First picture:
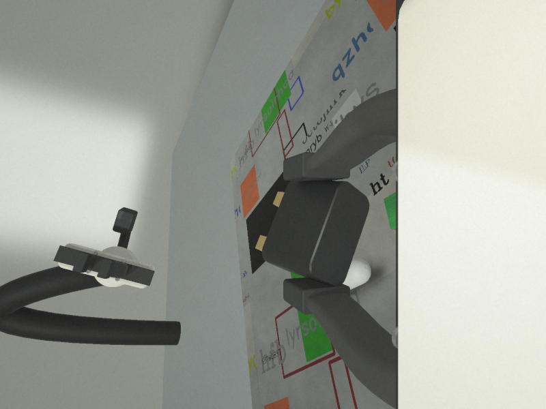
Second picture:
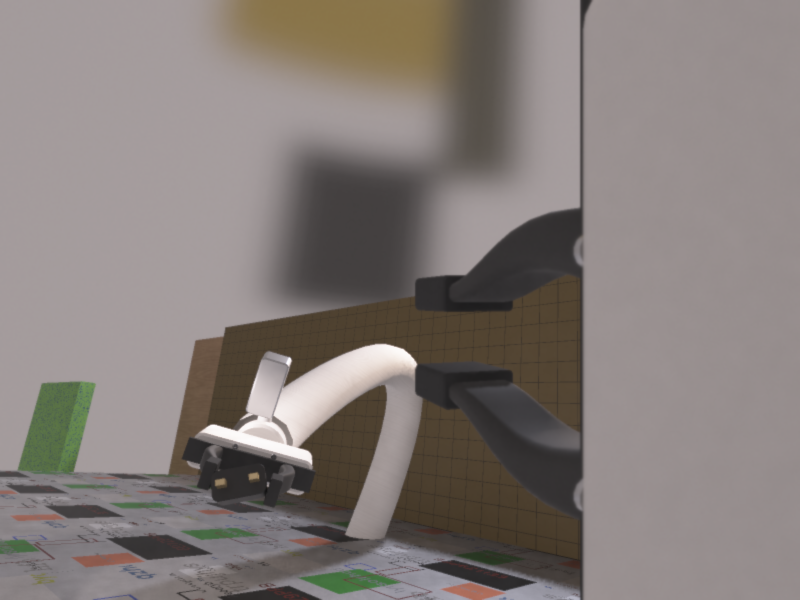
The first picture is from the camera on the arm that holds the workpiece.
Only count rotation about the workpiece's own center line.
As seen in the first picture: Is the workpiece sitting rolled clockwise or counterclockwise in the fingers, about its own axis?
clockwise
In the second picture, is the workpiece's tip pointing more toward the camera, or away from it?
toward
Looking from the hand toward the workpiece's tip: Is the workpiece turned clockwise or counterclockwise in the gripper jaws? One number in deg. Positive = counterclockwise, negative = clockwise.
-24
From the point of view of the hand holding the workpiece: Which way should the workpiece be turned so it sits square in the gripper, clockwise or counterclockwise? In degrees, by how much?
24° counterclockwise
